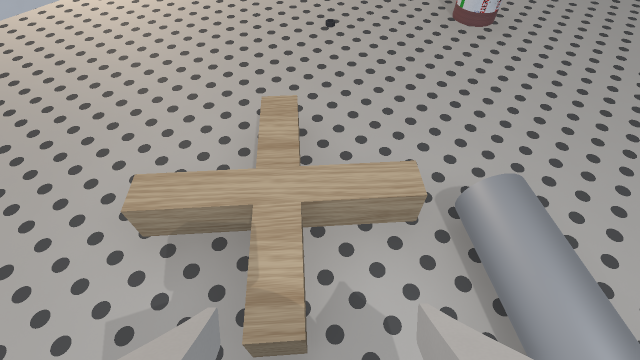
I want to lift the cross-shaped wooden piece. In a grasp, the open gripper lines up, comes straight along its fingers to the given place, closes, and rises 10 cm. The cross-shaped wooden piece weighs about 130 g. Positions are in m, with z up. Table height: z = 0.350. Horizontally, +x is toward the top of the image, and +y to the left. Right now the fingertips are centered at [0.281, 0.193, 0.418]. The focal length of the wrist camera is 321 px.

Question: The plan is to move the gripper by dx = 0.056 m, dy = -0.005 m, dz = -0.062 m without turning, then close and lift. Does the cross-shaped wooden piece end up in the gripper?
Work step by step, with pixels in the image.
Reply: Open fingertips: [274, 249] and [381, 247]
Their height above the table: 0.006 m
Way in: a finger hits the cross-shaped wooden piece at [257, 301].
Answer: No.
